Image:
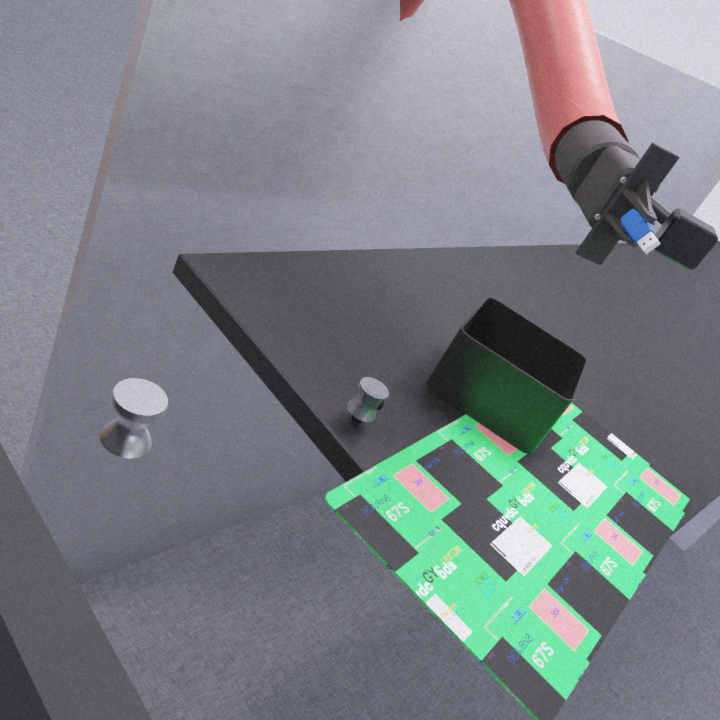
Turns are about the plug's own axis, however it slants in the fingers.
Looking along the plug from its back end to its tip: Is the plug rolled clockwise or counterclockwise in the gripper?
Counterclockwise

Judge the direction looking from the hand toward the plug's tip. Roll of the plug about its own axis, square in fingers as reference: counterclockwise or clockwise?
Counterclockwise

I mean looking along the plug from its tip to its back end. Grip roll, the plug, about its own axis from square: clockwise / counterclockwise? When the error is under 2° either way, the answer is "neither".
Clockwise

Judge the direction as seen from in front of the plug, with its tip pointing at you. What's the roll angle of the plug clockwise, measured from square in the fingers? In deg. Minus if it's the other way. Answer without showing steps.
19
